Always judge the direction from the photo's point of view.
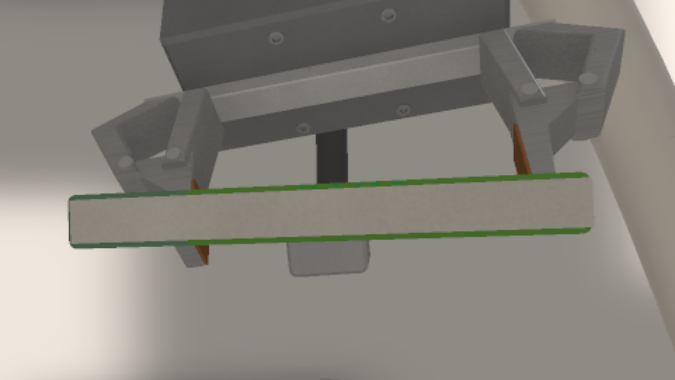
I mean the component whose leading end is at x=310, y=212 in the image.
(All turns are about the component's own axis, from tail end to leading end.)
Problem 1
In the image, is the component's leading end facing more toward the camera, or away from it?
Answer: toward
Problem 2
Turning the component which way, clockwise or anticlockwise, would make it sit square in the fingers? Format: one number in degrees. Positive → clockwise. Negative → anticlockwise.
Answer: -6.9
